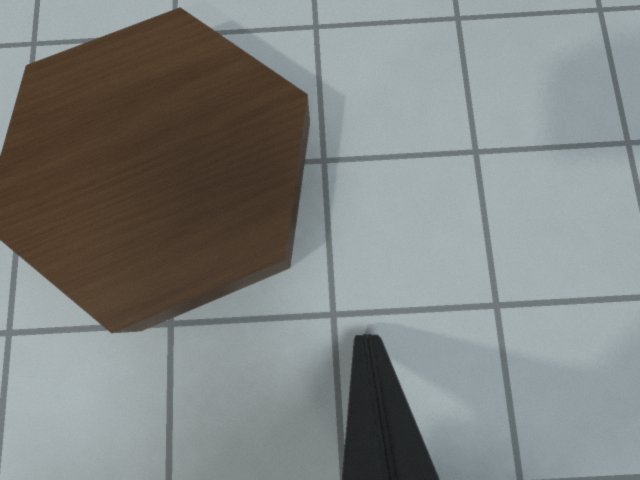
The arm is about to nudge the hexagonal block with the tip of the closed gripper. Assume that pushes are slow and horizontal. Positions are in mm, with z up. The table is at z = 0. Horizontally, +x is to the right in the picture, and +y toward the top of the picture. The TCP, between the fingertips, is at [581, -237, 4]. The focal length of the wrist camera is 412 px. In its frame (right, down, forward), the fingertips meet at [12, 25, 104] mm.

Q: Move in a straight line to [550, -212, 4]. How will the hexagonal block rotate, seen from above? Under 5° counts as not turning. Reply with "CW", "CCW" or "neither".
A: neither

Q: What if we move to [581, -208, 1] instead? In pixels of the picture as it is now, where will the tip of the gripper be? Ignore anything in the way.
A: [363, 230]

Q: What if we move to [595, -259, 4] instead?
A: [426, 433]
